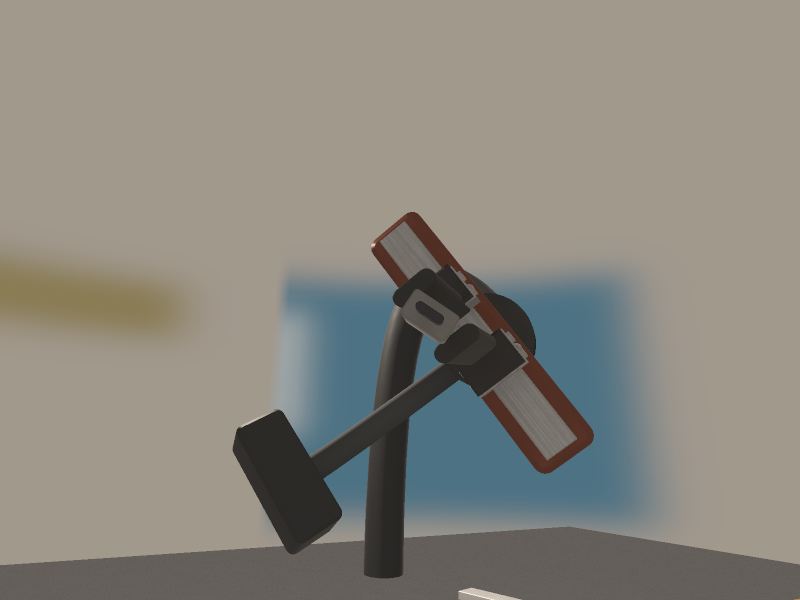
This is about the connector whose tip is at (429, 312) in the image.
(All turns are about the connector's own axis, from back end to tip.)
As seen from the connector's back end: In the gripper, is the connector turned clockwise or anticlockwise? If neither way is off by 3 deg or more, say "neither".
Clockwise
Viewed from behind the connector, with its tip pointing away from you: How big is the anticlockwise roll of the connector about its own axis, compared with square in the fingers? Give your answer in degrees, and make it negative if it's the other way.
-19
